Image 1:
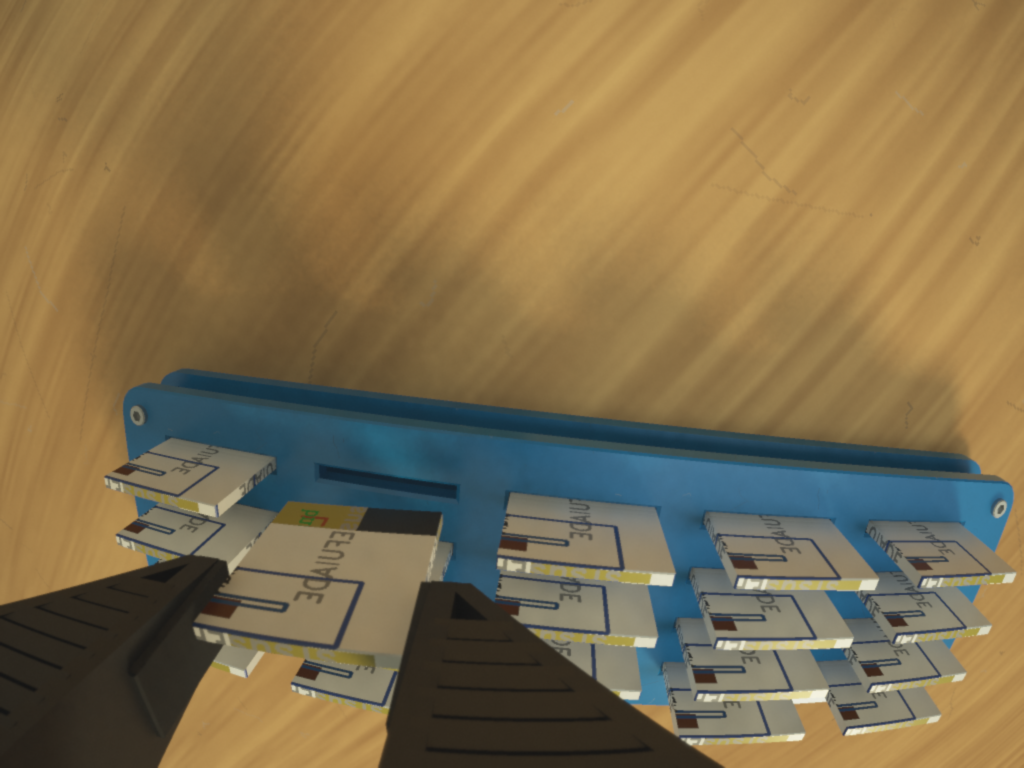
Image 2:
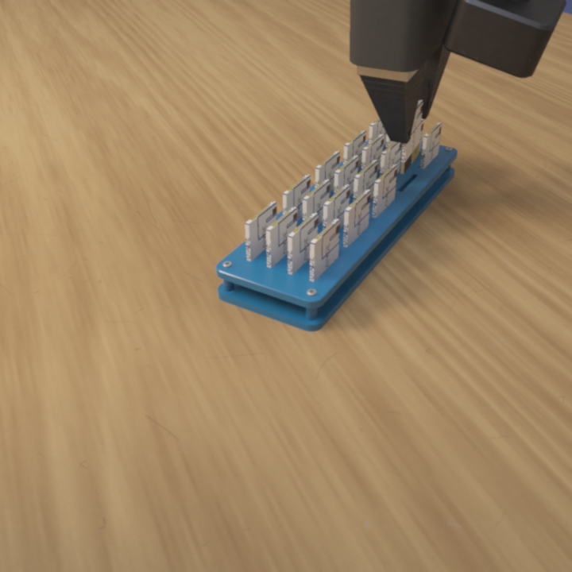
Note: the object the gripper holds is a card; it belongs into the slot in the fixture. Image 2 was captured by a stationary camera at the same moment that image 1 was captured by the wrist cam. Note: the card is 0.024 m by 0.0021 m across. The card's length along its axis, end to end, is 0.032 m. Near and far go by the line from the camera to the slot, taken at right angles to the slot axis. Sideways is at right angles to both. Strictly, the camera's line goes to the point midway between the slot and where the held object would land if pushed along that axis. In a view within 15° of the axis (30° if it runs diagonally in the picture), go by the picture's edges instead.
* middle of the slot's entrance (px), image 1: [384, 483]
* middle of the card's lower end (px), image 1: [363, 512]
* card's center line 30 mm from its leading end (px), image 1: [299, 639]
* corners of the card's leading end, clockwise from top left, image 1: [288, 500], [442, 511], [442, 523], [290, 512]
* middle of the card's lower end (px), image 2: [409, 163]
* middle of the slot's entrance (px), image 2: [407, 181]
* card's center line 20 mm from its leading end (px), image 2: [412, 130]
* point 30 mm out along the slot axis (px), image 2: [413, 130]
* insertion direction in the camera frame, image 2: [0.01, 0.82, 0.57]
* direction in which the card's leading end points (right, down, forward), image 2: [0.05, 0.77, 0.64]
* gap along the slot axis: 10.9 mm
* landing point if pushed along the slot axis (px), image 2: [407, 181]
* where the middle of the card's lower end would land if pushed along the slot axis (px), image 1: [384, 483]

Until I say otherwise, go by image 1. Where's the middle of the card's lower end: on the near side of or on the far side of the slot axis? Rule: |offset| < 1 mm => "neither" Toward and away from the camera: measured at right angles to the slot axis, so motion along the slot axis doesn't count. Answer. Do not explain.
neither

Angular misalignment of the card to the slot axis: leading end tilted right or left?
left

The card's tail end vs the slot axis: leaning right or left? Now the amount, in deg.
right, 4°

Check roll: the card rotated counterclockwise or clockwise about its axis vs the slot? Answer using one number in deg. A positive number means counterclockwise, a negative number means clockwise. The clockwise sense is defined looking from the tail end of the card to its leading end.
3

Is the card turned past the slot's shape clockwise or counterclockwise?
counterclockwise

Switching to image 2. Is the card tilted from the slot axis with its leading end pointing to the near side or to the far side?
far side

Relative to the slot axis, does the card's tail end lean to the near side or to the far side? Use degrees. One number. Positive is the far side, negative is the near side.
-5
